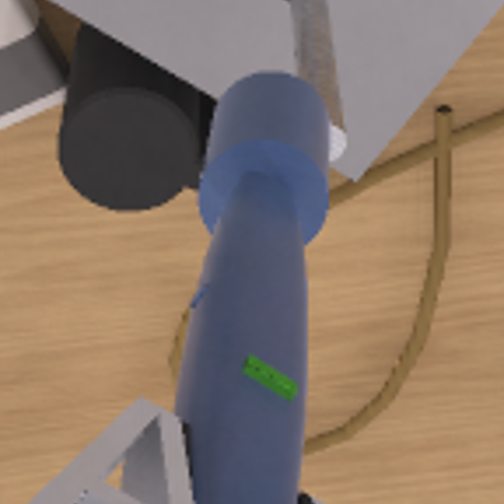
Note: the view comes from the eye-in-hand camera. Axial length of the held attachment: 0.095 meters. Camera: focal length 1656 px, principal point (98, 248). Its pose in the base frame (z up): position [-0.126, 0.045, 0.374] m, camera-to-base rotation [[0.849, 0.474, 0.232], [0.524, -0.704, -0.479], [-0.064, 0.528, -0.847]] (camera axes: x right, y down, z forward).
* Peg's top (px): (324, 143)
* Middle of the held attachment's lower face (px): (271, 125)
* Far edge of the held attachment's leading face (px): (275, 179)
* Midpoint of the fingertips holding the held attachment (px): (230, 477)
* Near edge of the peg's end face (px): (322, 123)
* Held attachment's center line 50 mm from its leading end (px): (248, 328)
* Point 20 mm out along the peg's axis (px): (334, 232)
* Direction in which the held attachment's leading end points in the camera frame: [0.13, -0.42, 0.90]
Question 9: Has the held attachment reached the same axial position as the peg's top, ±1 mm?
Yes
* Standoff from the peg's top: 1.0 mm
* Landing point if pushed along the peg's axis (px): (271, 121)
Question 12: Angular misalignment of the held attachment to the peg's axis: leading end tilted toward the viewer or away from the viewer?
Away
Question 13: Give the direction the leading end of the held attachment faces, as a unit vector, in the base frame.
[0.12, -0.06, -0.99]
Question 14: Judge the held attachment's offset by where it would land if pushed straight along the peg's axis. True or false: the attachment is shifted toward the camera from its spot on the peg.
True
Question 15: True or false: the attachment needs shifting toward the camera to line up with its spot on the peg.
False
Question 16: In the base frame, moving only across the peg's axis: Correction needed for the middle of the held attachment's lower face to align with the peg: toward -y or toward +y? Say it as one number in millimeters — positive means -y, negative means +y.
-1.1
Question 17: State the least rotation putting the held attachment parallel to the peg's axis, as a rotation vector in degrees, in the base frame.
[4, 7, 0]
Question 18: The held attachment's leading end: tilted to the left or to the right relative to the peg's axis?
Right
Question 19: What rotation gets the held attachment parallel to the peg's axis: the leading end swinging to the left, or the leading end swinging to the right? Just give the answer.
Left
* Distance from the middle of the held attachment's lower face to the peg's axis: 6.8 mm
